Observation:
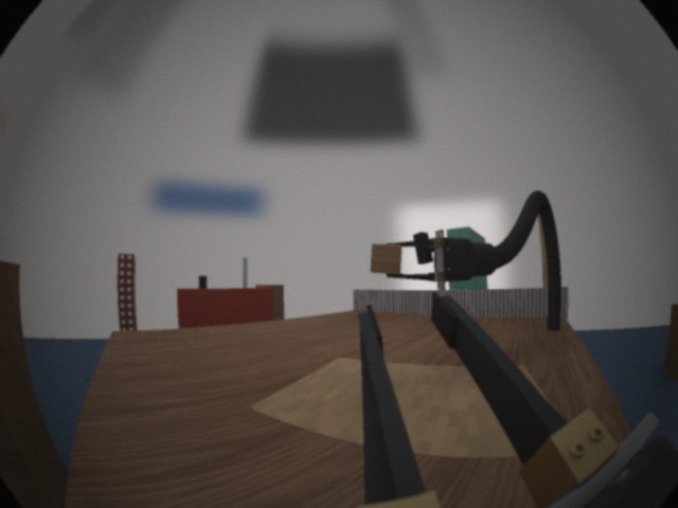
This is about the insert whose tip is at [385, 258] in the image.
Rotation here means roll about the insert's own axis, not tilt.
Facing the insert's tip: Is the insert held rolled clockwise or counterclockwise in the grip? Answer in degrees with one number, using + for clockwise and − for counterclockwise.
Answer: +6
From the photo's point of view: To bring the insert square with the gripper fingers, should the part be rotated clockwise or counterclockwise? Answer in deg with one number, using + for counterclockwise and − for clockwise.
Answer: +6
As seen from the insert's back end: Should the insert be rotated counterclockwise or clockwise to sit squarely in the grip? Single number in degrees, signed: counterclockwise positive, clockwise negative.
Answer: -6
